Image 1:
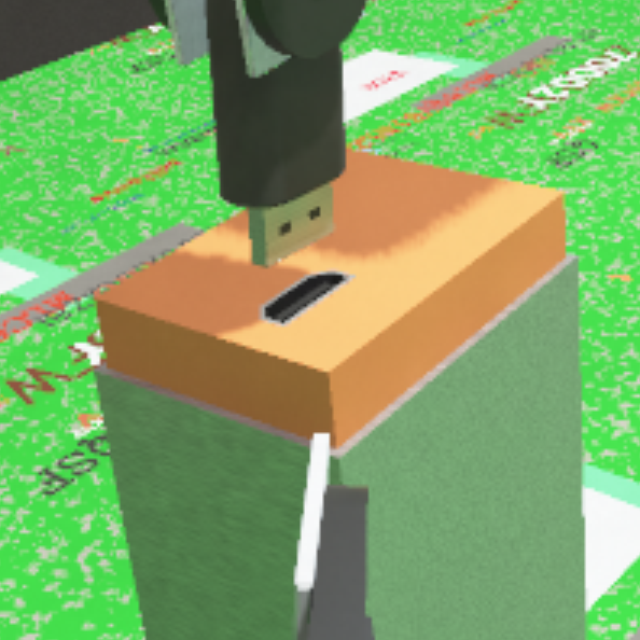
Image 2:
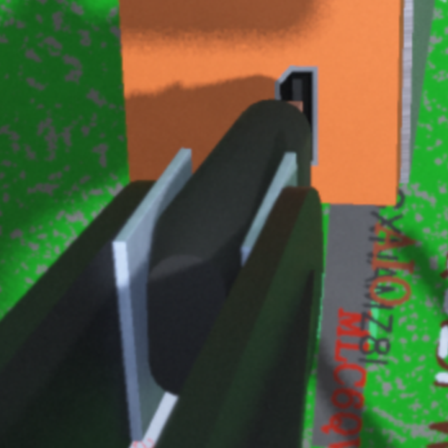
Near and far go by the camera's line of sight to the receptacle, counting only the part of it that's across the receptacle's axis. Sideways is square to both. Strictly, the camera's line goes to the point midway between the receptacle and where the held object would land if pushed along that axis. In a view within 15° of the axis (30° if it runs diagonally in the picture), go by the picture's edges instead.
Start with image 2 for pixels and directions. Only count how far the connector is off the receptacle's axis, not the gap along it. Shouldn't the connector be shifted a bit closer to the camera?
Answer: Yes
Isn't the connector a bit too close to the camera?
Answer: No
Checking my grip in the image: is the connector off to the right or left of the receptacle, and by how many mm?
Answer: Right, 0.8 mm
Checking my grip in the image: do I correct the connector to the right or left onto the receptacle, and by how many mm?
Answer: Left, 0.8 mm
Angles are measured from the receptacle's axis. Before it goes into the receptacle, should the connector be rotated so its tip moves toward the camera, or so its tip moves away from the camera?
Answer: It should be rotated so its tip moves toward the camera.
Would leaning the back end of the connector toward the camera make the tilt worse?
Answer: Yes
